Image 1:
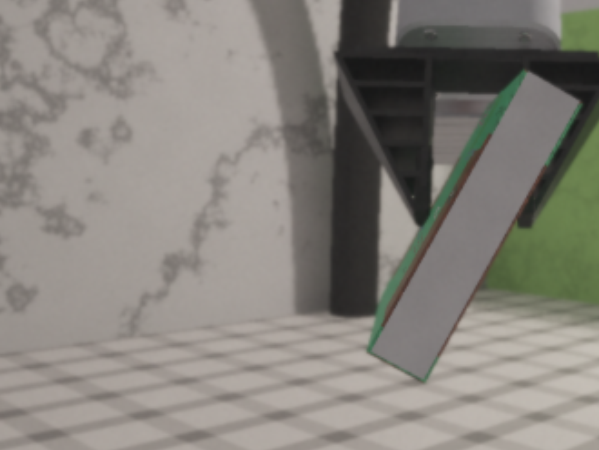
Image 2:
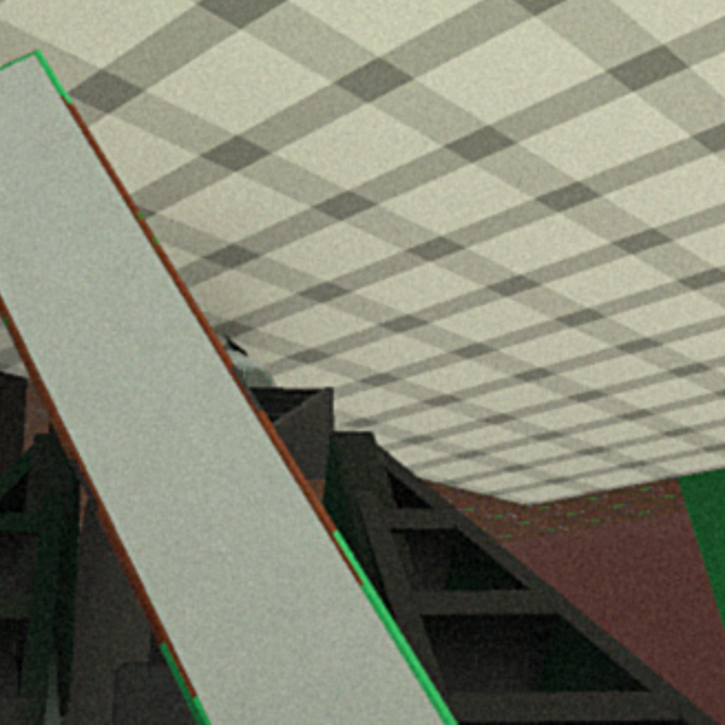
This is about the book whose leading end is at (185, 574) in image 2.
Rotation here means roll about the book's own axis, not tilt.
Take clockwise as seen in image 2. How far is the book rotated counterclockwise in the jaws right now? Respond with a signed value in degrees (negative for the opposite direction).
+28
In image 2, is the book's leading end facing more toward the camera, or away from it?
Away
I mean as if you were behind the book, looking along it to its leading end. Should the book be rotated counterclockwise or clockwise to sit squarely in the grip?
Clockwise
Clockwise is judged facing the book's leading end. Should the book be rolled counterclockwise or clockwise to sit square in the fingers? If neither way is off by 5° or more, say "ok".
Counterclockwise
